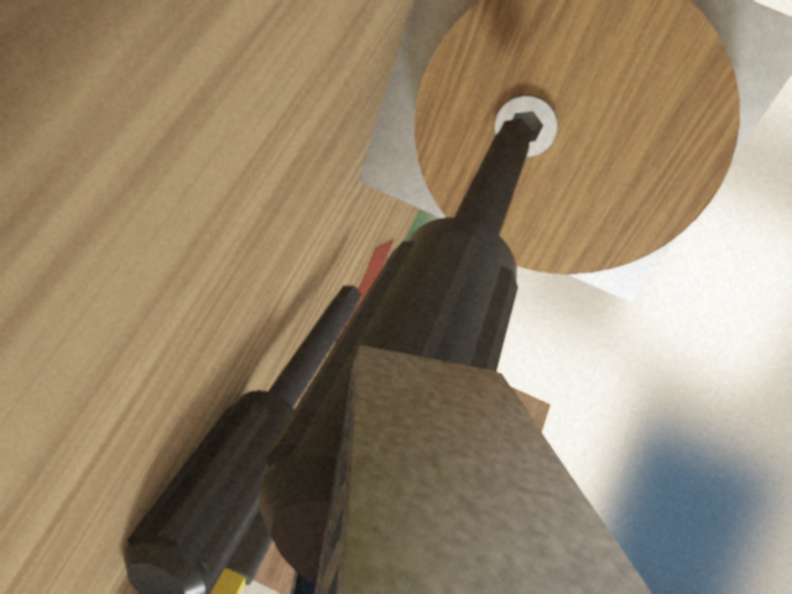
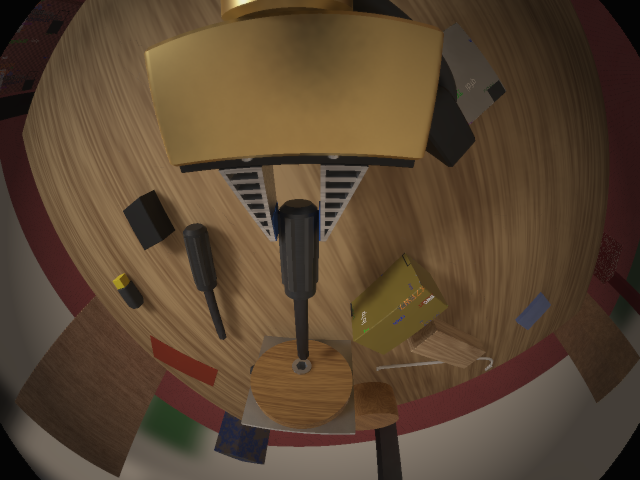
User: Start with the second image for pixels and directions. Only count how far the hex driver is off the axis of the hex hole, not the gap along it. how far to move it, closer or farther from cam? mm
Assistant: closer, 2 mm

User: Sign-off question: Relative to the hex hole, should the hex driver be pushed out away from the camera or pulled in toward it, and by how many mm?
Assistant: In toward the camera, 2 mm

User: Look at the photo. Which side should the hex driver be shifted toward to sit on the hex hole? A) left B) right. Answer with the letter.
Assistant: A

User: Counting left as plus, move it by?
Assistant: 2 mm
